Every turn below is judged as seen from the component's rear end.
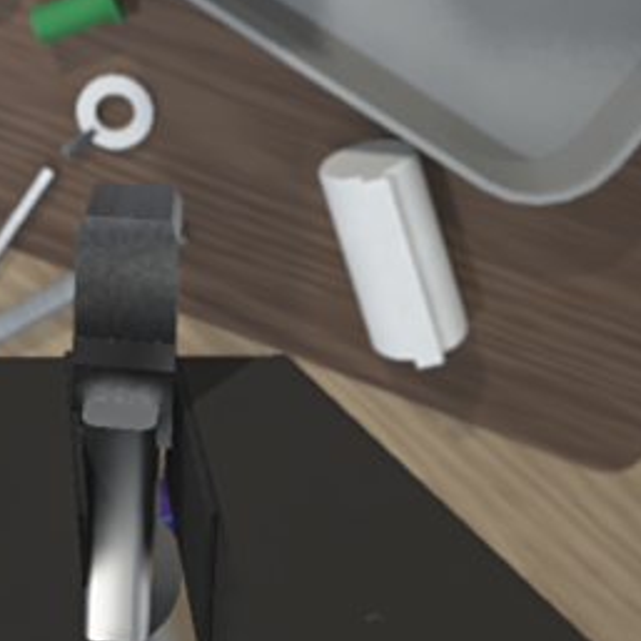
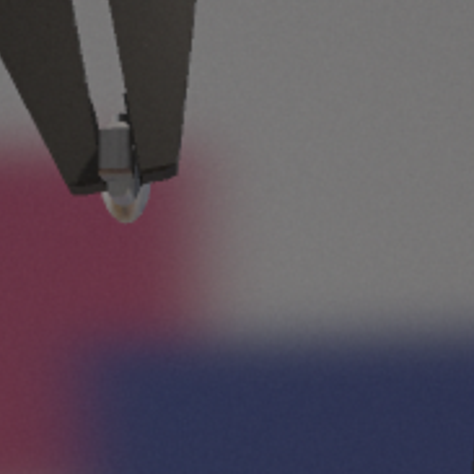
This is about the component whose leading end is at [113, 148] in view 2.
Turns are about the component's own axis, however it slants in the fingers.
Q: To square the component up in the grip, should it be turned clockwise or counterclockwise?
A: clockwise

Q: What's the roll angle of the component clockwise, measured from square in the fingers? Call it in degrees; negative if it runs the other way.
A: -9
